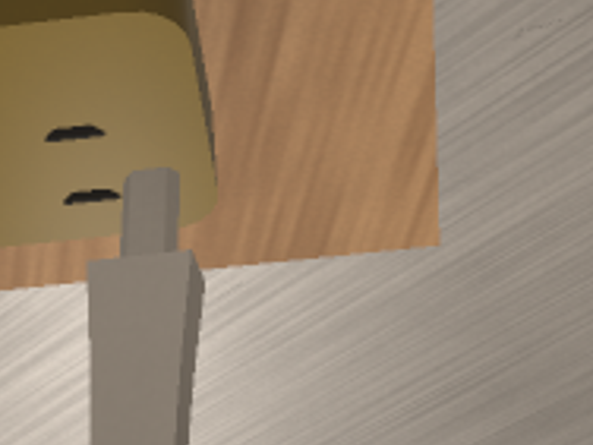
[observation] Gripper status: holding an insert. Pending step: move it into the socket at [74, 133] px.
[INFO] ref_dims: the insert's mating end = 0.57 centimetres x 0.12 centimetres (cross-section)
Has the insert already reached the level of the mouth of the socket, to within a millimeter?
No
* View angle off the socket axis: 49 deg
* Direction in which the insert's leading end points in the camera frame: [0.04, -0.71, 0.70]
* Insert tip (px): [150, 172]
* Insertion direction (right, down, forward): [-0.01, -0.66, 0.75]
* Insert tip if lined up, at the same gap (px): [72, 208]
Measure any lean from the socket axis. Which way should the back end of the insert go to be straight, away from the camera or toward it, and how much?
Toward the camera, 4 degrees.
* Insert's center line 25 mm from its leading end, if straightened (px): [157, 404]
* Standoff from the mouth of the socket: 9.9 mm
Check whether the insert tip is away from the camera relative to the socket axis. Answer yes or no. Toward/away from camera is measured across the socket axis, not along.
No
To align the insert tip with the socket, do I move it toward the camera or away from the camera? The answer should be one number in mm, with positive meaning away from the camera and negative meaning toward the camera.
5.6
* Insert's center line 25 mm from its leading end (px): [140, 415]
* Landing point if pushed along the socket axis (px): [148, 96]
